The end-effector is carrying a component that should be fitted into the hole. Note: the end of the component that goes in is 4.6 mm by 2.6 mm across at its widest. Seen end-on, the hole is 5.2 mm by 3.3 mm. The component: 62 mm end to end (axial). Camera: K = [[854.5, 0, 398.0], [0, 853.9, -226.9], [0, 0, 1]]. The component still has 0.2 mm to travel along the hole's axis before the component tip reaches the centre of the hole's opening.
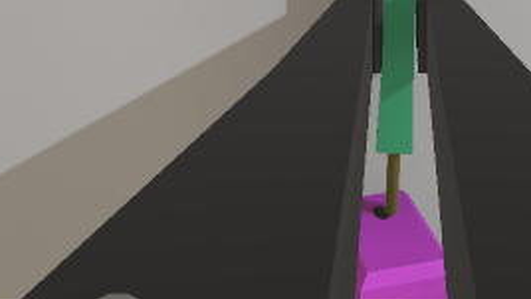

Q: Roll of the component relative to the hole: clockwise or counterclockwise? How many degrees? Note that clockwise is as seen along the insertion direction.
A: Unclear from this view: probably between 33° clockwise and 5° counterclockwise. I'd look again from closer, or from another side.
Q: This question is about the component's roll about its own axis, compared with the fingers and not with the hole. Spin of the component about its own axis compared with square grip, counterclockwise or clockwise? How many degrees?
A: Hard to tell from this view: probably between 17° clockwise and 22° counterclockwise. I'd look again from closer, or from another side.
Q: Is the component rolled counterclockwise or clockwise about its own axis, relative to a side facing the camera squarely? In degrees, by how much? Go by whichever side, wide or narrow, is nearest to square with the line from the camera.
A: Unclear from this view: somewhere between 24° clockwise and 15° counterclockwise. I'd look again from closer, or from another side.
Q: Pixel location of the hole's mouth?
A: [381, 212]
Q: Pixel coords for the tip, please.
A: [391, 209]
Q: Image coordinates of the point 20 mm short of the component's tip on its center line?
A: [395, 109]
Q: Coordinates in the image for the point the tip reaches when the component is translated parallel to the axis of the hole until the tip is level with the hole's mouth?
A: [391, 210]
